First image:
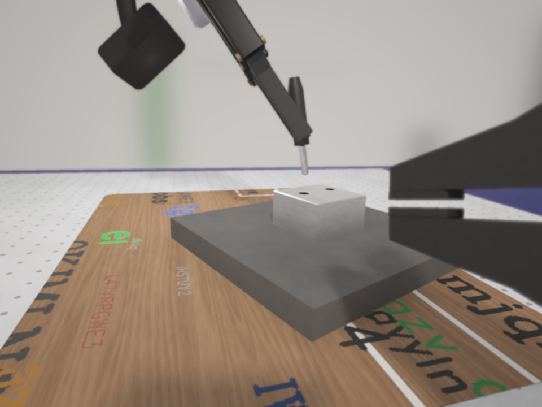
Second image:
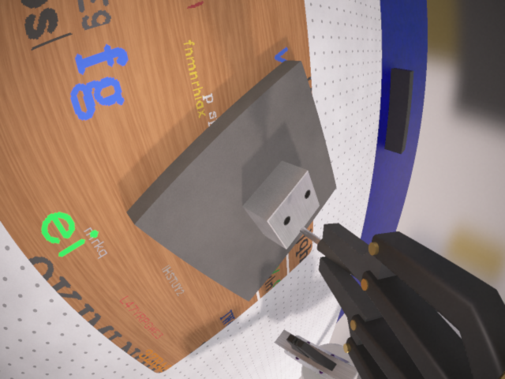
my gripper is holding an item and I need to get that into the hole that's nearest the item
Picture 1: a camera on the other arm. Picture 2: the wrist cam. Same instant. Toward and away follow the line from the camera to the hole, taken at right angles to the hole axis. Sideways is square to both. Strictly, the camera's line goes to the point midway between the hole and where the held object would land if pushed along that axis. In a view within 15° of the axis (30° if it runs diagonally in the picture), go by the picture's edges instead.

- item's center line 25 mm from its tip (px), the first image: (300, 132)
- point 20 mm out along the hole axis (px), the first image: (305, 160)
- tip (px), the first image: (305, 174)
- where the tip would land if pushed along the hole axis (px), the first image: (304, 193)
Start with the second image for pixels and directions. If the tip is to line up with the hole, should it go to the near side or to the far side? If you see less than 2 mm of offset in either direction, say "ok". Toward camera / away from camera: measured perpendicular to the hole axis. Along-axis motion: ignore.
ok
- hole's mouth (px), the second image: (287, 220)
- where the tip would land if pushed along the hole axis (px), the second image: (287, 221)
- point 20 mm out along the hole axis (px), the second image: (312, 234)
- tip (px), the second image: (301, 229)
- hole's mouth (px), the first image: (303, 193)
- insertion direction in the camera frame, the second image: [-0.67, -0.34, 0.66]
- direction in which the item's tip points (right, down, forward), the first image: [0.14, 0.96, 0.24]
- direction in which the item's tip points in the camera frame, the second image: [-0.54, -0.36, 0.76]
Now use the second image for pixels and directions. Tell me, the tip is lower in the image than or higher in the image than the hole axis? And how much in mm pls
0 mm
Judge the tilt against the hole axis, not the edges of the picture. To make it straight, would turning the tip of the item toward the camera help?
Yes
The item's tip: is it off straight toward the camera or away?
Away, by 8°.
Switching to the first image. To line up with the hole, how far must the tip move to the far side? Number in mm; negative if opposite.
1
